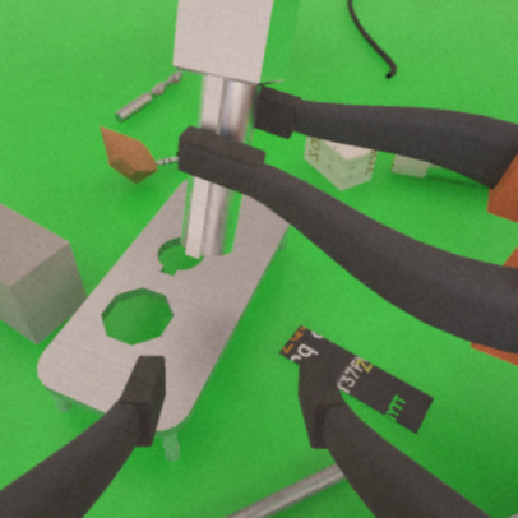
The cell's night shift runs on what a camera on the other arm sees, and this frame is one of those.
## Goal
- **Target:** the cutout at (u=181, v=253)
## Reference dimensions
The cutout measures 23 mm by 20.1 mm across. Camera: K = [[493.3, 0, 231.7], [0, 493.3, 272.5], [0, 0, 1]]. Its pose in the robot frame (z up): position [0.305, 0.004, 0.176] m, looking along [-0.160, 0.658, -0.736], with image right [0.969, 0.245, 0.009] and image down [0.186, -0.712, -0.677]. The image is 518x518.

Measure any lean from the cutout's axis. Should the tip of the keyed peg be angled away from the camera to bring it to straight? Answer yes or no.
yes

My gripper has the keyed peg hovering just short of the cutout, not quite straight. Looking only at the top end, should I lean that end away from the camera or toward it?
Toward the camera.

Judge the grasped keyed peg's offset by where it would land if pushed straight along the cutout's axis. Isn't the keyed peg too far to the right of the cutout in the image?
Yes

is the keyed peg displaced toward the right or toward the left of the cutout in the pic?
toward the right

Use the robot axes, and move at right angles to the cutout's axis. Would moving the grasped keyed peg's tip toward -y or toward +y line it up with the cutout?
+y

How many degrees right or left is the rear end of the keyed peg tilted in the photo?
10° right.

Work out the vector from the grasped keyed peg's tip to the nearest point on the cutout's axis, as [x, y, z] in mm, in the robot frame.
[-18.9, 22.1, 0.0]

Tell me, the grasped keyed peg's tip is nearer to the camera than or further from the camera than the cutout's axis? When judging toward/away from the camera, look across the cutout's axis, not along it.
Nearer

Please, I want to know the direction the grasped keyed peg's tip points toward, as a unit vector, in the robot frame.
[-0.06, -0.36, -0.93]

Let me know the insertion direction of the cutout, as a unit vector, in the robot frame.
[0.00, 0.00, -1.00]

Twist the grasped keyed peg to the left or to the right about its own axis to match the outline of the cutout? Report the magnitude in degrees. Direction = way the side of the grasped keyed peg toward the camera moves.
0 degrees

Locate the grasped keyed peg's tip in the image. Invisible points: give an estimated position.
[207, 244]

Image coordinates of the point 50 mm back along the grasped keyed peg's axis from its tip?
[229, 92]

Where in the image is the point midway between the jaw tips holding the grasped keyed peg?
[207, 120]

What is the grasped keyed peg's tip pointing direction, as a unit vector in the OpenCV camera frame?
[-0.15, 0.88, 0.46]

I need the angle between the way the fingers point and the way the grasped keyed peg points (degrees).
96 degrees

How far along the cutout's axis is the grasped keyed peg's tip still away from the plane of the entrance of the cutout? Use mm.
30.9 mm

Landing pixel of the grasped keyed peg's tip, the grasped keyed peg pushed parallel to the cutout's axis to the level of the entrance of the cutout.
[209, 301]
